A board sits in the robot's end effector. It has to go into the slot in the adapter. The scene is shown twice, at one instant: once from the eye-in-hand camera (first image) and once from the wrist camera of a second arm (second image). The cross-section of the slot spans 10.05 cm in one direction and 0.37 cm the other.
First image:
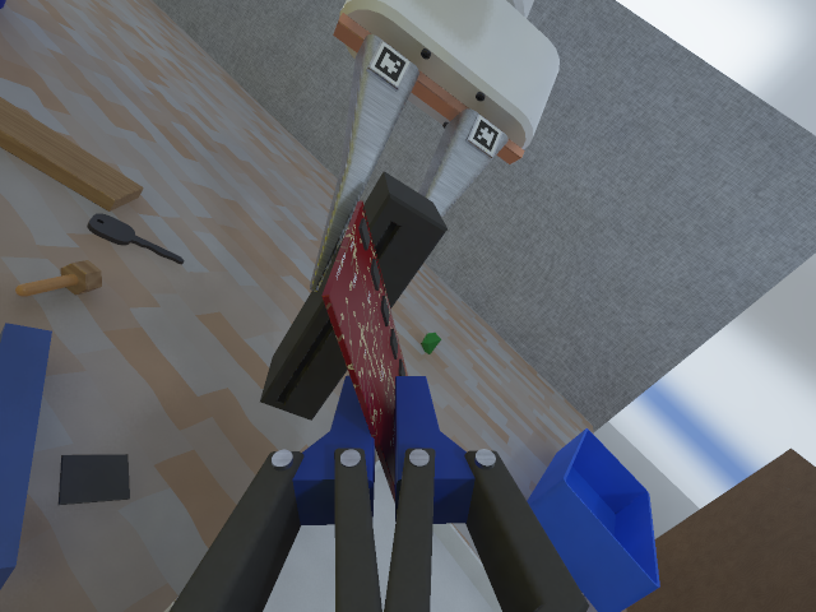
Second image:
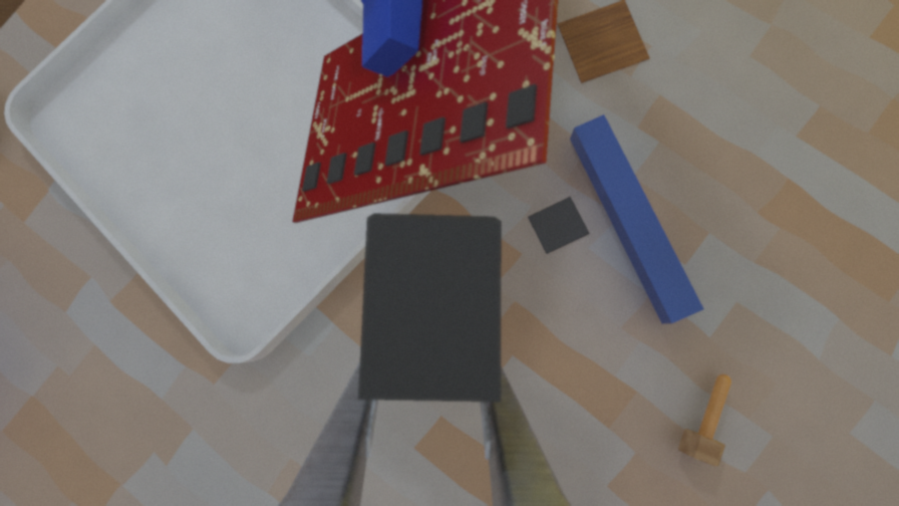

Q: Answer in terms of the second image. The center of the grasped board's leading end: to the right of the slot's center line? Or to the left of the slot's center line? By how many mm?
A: 17.2 mm left
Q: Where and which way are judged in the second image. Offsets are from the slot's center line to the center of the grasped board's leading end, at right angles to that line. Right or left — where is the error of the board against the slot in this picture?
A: Left
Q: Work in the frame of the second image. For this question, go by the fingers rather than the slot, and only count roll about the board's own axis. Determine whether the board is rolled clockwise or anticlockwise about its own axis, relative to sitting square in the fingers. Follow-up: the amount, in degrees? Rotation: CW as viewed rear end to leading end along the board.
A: 13° anticlockwise
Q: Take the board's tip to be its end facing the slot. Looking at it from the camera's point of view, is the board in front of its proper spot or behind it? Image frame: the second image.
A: front
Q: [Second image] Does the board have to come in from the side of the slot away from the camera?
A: No
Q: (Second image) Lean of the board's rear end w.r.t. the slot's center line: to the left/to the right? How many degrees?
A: 5° right
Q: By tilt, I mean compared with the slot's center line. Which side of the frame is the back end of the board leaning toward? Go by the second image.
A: Right
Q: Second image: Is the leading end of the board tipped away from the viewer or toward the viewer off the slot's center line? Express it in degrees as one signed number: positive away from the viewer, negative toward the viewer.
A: -4
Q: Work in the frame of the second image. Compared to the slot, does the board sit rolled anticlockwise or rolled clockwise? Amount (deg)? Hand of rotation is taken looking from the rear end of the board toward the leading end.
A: 45° anticlockwise
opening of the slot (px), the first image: (331, 323)
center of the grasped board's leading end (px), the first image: (392, 324)
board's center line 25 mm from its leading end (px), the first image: (389, 365)
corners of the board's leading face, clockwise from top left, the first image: (359, 208), (364, 207), (417, 410), (413, 410)
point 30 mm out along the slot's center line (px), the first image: (327, 369)
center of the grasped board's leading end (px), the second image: (391, 199)
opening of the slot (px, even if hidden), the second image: (449, 262)
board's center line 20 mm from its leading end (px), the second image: (400, 132)
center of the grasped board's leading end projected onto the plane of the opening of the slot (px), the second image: (389, 248)
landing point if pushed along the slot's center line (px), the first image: (390, 306)
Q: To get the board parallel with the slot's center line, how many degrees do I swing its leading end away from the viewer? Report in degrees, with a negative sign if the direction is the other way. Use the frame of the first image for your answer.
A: 1
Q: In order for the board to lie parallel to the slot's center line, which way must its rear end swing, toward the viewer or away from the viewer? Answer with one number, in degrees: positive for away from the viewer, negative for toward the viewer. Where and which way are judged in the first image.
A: -1
